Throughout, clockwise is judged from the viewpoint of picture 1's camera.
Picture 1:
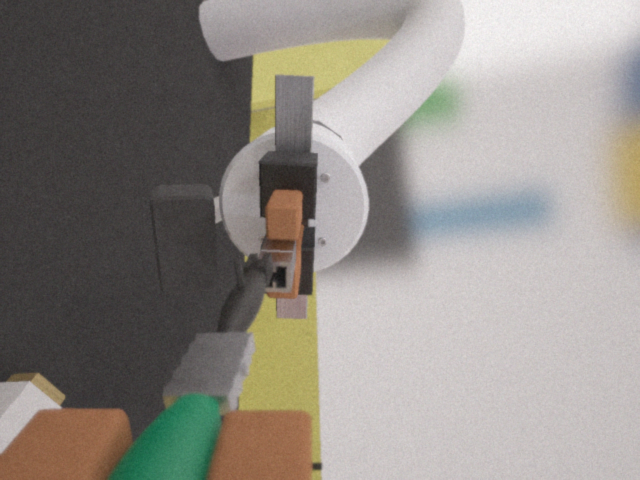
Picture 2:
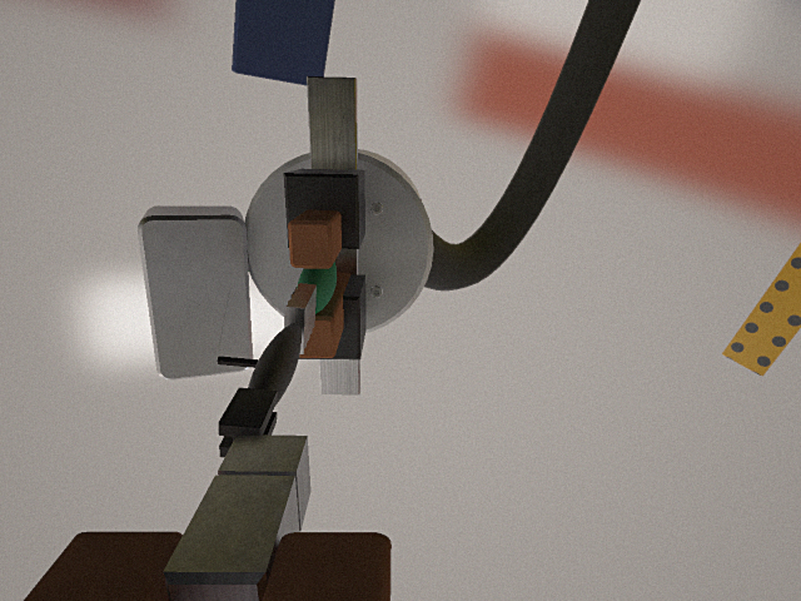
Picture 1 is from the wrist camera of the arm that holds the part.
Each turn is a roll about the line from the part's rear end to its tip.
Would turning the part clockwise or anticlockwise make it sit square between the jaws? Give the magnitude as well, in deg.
5° clockwise
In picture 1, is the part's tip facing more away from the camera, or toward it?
Away
